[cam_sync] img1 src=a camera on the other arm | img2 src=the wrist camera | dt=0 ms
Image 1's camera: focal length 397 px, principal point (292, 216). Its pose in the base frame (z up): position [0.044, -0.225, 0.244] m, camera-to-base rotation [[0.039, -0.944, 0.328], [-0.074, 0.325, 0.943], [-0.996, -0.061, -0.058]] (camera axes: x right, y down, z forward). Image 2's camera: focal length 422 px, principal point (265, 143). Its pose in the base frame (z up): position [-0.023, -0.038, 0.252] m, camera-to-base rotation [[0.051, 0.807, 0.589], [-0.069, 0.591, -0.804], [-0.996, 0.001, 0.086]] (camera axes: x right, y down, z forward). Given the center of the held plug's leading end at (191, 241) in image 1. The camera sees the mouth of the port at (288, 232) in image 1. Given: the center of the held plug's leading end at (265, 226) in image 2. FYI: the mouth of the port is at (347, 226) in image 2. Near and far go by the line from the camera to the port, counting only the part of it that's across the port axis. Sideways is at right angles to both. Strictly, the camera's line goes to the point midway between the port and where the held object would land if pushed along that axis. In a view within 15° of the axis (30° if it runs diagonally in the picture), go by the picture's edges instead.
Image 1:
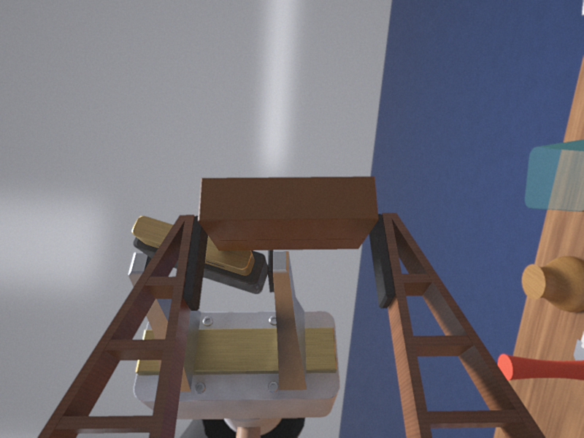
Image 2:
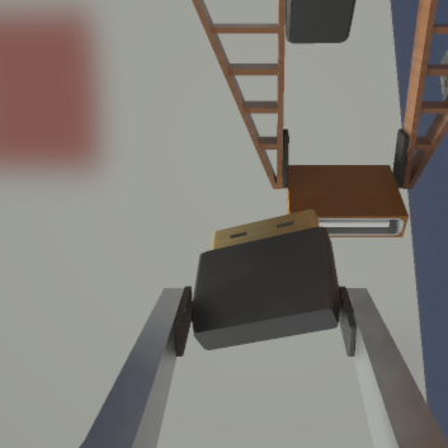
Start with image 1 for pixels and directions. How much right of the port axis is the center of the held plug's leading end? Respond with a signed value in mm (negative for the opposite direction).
-23.6

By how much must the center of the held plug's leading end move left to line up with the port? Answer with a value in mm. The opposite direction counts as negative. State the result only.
-23.6

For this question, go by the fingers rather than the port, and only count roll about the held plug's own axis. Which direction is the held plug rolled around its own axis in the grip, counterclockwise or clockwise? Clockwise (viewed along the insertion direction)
counterclockwise

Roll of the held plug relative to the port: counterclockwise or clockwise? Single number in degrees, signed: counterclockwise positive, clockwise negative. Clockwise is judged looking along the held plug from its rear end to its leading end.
18

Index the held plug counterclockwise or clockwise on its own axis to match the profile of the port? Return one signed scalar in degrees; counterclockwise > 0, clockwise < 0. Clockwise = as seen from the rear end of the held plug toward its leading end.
-18
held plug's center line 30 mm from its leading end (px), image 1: (212, 266)
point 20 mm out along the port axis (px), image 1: (288, 251)
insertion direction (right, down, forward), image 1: [0.01, -0.32, -0.95]
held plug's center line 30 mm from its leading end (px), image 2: (264, 320)
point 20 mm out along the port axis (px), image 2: (359, 283)
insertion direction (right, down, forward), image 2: [0.00, -0.59, 0.81]
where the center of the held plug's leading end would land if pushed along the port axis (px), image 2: (265, 222)
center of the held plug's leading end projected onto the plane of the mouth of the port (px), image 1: (189, 240)
